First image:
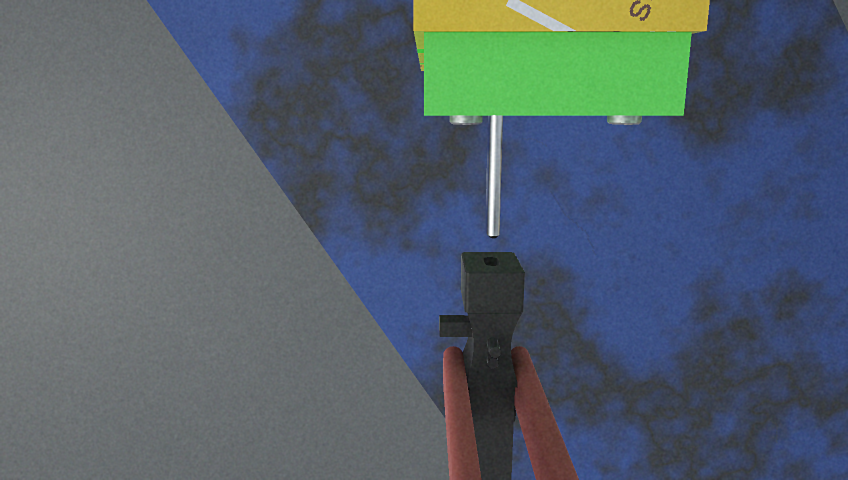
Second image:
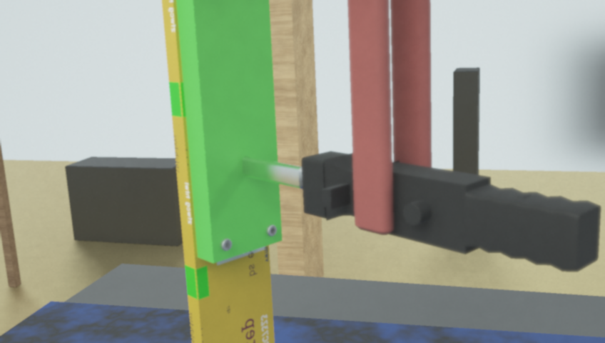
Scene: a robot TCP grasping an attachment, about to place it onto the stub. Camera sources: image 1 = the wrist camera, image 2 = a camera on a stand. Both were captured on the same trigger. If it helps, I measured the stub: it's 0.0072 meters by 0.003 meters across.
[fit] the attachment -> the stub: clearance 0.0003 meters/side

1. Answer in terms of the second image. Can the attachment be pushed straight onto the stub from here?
Yes. It's lined up and straight, so push it straight on.
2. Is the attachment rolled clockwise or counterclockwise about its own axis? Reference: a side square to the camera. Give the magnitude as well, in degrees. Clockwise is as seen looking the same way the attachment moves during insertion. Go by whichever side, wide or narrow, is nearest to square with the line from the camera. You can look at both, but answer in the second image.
Counterclockwise, 20°
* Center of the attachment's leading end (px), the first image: [491, 261]
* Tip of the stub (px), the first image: [492, 235]
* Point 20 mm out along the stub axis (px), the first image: [490, 314]
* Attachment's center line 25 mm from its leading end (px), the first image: [488, 357]
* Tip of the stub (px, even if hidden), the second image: [303, 178]
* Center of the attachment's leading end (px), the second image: [317, 181]
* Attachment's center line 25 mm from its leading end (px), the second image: [377, 194]
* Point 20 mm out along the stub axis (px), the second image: [349, 187]
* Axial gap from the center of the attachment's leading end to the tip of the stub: 6.4 mm
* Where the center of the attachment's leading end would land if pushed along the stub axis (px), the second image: [303, 178]
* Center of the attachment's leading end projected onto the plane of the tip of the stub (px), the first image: [492, 235]
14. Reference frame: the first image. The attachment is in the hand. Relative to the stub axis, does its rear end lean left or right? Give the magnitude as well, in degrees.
0°
